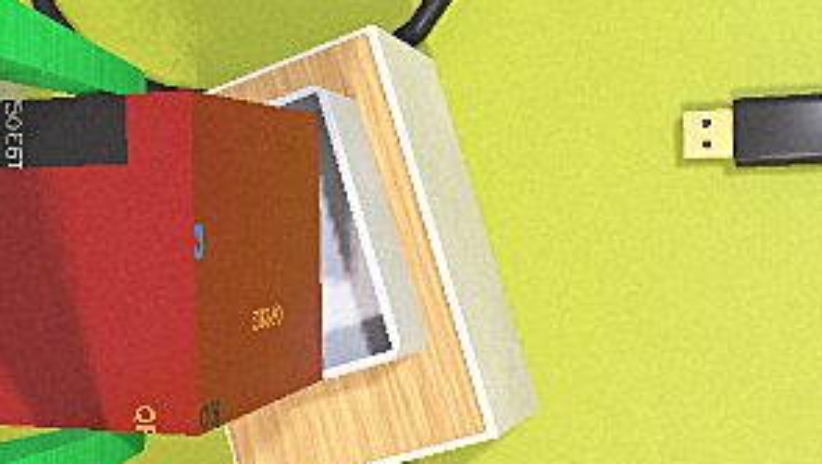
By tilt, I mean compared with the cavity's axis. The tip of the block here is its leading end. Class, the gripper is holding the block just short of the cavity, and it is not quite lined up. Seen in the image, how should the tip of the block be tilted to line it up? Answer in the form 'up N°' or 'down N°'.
down 3.0°

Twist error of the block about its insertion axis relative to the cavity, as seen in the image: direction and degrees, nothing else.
clockwise 17.2°

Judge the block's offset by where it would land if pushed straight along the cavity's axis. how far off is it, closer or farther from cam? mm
closer, 3 mm

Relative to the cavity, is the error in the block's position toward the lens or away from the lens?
Toward the lens

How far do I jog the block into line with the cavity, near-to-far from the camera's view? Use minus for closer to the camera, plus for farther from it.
+3 mm
